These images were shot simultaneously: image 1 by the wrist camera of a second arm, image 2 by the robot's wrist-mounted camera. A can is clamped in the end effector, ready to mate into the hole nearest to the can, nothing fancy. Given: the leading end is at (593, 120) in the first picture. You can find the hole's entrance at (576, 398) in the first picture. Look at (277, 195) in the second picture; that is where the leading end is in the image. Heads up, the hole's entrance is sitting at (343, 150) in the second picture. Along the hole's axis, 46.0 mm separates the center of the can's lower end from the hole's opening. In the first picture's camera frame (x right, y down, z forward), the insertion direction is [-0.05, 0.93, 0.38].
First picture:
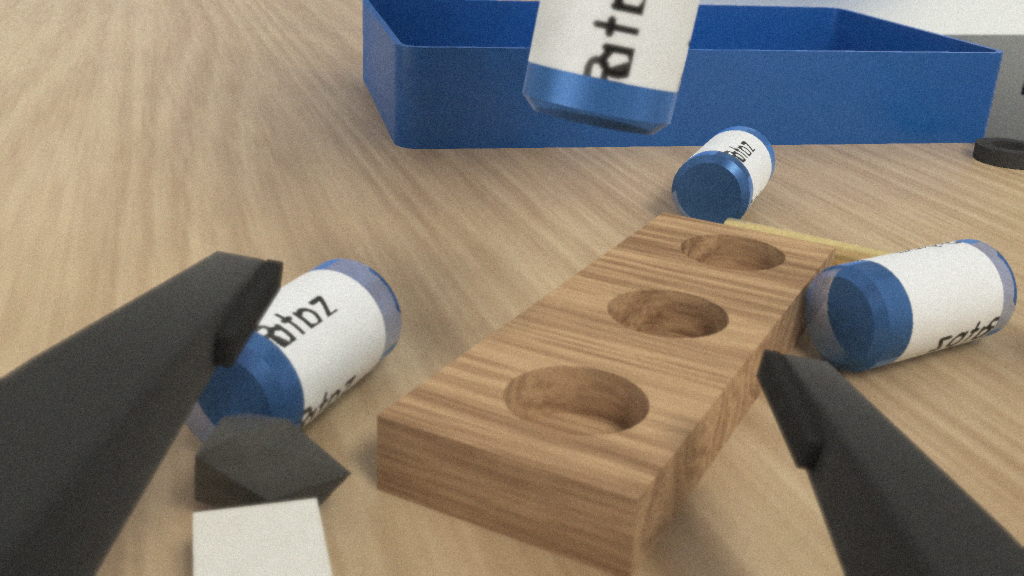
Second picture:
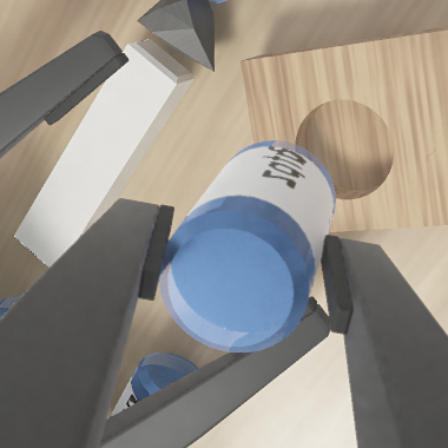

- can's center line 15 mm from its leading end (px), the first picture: (615, 18)
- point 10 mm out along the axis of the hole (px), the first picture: (580, 343)
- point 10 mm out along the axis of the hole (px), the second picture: (331, 159)
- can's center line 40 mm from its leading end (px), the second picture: (235, 277)
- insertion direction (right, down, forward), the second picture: [0.38, -0.26, 0.89]
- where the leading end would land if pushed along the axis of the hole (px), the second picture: (344, 145)
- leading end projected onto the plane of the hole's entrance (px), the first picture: (572, 396)
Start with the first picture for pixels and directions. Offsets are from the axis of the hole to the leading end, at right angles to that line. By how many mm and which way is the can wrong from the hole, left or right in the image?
0.7 mm left
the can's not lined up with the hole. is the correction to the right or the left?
to the right
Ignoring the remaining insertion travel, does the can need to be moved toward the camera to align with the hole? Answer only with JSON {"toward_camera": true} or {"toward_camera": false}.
{"toward_camera": true}
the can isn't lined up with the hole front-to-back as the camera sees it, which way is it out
back, away from the camera
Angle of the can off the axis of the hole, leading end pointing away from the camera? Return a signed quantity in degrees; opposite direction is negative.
-8
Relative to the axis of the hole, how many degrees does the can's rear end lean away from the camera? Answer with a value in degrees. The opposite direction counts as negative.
8
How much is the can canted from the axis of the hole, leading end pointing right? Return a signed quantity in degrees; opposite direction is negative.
-8
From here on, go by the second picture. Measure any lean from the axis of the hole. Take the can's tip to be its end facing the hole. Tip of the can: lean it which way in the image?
Right
